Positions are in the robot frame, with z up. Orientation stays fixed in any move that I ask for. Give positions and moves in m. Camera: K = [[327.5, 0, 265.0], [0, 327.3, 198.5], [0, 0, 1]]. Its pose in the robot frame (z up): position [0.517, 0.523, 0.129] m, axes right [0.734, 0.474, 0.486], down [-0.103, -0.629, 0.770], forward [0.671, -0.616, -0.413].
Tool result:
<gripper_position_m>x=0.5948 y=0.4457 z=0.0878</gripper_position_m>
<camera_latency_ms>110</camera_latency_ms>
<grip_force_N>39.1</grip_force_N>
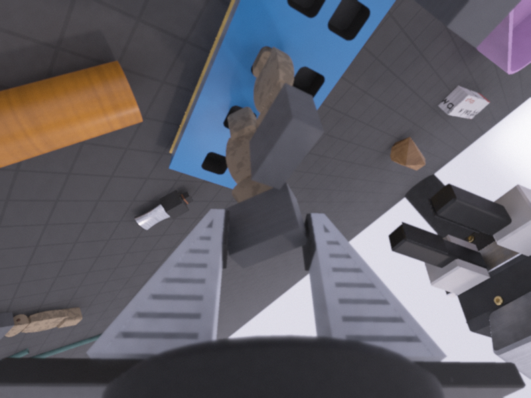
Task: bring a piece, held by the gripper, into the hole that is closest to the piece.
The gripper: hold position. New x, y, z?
x=0.5948 y=0.4457 z=0.0878
